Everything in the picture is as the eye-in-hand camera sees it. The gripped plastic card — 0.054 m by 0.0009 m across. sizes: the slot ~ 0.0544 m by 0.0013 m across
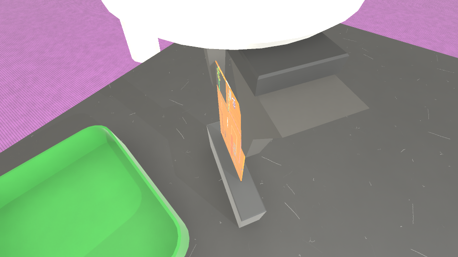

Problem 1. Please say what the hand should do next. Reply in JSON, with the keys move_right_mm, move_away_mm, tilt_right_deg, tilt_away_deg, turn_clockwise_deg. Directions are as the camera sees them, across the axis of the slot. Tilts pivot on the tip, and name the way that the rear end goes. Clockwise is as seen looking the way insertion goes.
{"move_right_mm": 0.0, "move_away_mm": 0.0, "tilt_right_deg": 0, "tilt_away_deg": 0, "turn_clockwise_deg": 0}

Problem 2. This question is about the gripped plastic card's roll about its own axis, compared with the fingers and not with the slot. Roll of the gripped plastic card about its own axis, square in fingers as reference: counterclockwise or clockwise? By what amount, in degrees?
0°
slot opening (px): (230, 155)
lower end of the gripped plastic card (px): (230, 154)
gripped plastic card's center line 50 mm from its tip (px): (230, 124)
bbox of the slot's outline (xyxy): [221, 133, 241, 181]
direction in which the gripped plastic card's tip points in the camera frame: [0.00, 0.56, 0.83]
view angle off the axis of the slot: 25°
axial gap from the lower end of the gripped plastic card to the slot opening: 1.4 mm
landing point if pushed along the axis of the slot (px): (230, 155)
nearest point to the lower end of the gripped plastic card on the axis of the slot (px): (230, 154)
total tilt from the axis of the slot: 0°
